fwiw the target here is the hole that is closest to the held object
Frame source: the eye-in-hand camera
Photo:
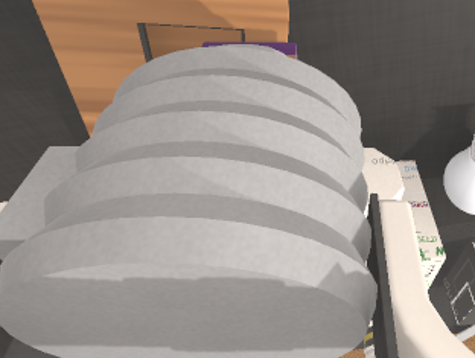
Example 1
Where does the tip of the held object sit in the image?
(254, 68)

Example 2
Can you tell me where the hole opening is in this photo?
(196, 58)

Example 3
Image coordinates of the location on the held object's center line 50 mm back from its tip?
(216, 226)

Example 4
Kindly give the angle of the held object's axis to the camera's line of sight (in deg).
35 degrees

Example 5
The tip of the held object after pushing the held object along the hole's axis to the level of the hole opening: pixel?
(255, 60)

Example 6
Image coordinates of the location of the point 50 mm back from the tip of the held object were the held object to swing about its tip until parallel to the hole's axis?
(242, 232)

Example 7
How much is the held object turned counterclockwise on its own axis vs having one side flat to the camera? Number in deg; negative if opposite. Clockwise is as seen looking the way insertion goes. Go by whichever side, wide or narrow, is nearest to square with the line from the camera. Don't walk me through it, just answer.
17

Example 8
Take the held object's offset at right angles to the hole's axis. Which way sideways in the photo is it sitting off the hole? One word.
right

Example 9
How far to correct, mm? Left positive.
15.6 mm

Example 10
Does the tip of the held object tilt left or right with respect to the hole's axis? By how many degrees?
right, 5 degrees

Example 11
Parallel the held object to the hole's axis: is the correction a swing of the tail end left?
no

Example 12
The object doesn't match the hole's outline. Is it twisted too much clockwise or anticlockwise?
anticlockwise
